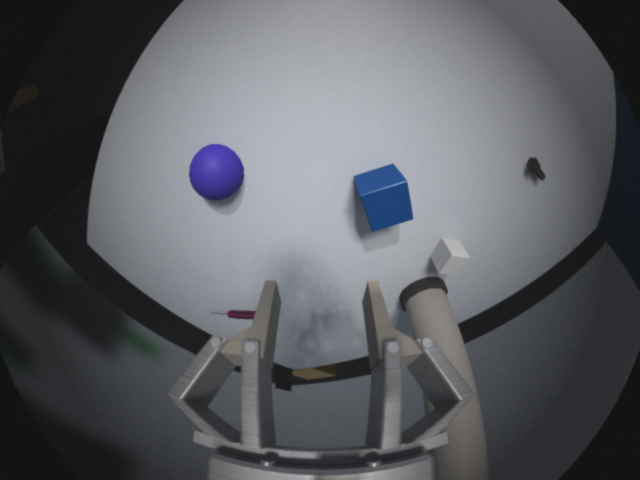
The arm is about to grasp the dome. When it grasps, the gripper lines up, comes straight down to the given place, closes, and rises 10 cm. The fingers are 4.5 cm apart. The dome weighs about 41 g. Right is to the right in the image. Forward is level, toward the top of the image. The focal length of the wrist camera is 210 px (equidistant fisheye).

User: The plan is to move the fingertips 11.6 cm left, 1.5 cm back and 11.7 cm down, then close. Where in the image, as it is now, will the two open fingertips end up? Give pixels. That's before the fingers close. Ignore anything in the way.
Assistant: (197, 206) and (232, 204)

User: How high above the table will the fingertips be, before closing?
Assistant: 2.0 cm

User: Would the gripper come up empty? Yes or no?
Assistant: Yes

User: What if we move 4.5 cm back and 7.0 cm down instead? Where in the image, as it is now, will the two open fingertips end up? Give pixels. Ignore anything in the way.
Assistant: (296, 257) and (346, 257)

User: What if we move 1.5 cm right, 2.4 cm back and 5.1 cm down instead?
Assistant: (312, 256) and (370, 256)
